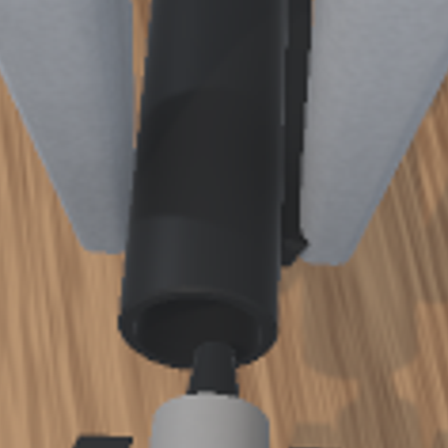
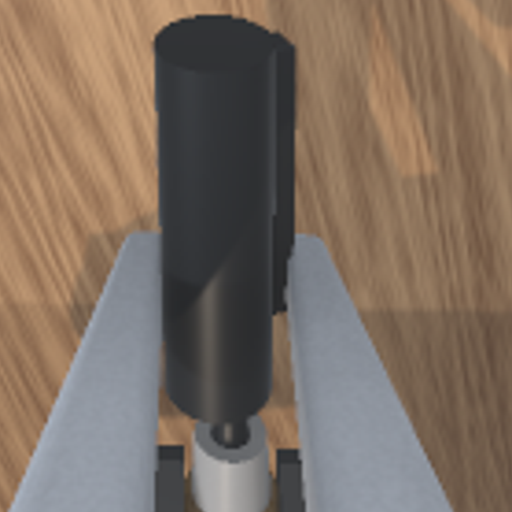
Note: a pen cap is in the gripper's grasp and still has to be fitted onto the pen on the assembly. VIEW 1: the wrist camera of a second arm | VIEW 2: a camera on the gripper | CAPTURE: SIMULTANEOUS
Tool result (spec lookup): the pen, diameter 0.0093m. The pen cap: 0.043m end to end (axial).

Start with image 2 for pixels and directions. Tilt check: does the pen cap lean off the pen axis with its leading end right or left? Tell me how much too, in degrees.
0 degrees
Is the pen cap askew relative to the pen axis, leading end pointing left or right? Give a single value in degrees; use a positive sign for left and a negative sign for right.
0
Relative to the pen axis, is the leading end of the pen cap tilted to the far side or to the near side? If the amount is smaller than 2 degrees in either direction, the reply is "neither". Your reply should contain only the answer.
neither
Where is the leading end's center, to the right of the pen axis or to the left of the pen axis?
left
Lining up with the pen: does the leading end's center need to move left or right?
right
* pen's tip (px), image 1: x=215, y=351
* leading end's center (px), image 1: x=197, y=332
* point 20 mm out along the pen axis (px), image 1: x=227, y=132
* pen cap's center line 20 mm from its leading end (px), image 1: x=211, y=117
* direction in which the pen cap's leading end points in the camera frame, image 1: [-0.05, 0.69, -0.72]
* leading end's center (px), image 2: x=217, y=383
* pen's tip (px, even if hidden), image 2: x=230, y=394
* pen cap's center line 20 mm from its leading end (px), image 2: x=216, y=235
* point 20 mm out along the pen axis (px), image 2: x=229, y=246
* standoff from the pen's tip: 1.5 mm
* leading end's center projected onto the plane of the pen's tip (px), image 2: x=218, y=393
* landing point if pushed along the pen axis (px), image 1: x=196, y=350
